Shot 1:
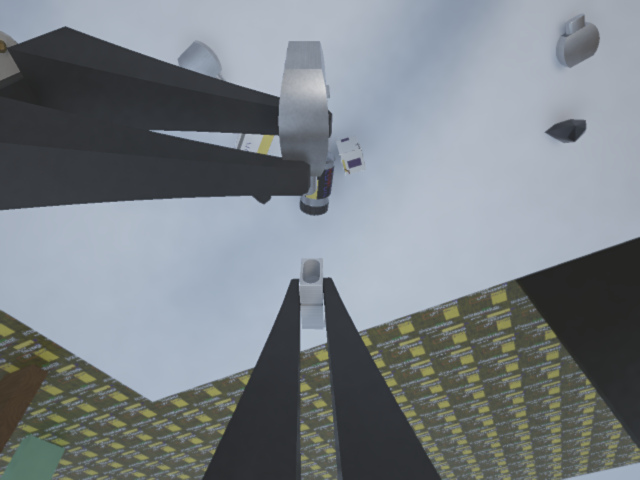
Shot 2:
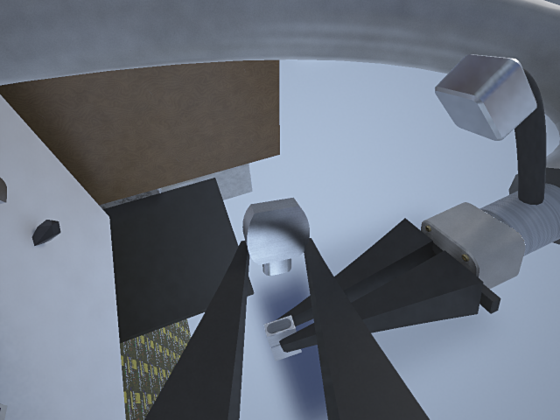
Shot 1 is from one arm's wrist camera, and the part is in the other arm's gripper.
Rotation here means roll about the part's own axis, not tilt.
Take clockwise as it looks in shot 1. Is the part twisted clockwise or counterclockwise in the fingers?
Counterclockwise

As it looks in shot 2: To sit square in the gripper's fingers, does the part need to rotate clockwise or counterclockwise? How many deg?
14° clockwise

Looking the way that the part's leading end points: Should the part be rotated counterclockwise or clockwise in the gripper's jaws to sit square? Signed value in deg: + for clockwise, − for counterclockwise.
14

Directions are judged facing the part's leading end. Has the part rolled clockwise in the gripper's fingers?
Yes
